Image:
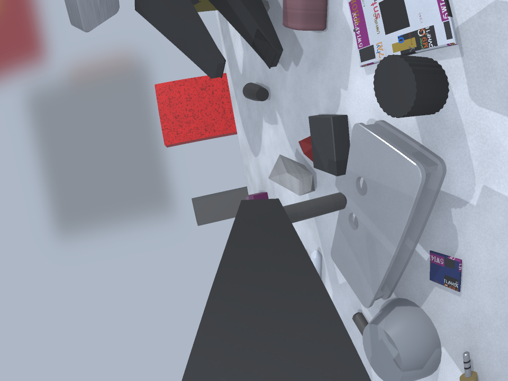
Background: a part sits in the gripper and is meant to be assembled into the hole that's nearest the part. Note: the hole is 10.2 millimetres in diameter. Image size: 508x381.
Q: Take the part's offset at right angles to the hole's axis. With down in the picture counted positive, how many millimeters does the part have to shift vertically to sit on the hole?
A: -5 mm
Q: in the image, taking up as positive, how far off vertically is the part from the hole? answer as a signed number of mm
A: -5 mm
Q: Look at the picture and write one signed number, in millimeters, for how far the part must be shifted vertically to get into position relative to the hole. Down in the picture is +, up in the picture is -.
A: -5 mm
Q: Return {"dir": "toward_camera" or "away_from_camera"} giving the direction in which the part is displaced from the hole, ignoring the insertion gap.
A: {"dir": "away_from_camera"}
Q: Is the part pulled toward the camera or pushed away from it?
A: pushed
